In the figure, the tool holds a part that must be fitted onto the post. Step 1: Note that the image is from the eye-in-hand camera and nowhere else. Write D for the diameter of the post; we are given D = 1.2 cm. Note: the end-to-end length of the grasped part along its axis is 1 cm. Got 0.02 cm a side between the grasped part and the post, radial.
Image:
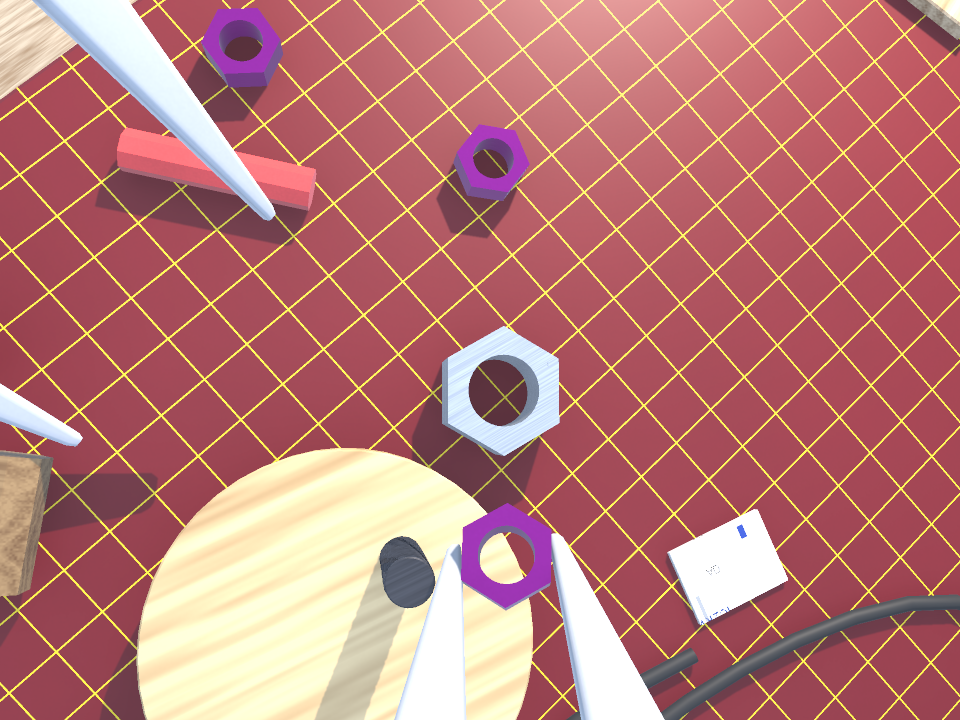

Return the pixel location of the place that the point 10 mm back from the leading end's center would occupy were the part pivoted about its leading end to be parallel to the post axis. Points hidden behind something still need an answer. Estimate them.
[515, 566]
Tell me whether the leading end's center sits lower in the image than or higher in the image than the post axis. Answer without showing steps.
Higher
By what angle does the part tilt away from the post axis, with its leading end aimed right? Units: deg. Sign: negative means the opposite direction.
10
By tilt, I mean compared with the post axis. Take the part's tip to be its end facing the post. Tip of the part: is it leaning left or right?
Right.
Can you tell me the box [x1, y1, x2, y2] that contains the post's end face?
[384, 557, 434, 608]
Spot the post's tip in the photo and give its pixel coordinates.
[409, 582]
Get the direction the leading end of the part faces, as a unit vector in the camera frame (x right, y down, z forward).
[0.03, 0.33, 0.94]
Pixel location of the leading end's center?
[506, 559]
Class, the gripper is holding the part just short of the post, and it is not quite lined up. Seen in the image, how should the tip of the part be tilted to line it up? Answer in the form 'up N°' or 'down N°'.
up 15°
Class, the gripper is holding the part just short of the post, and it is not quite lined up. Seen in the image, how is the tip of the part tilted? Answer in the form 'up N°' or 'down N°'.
down 15°
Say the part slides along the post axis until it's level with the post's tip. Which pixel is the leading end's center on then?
[503, 556]
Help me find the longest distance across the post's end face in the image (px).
52
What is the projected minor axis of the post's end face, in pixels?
50
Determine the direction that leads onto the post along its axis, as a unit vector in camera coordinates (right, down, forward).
[-0.16, 0.08, 0.98]
